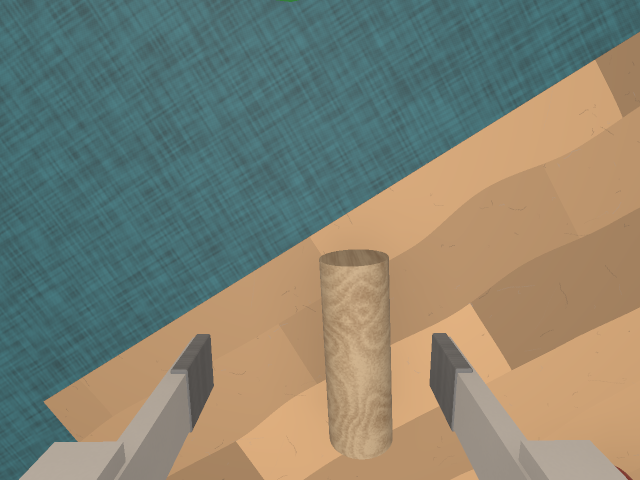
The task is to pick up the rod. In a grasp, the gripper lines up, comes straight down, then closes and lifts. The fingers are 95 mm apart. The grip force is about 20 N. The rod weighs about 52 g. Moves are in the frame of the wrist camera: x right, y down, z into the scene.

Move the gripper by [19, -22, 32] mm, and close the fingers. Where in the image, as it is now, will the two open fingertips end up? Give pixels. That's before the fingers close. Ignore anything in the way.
[266, 298] and [449, 297]

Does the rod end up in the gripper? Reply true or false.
true
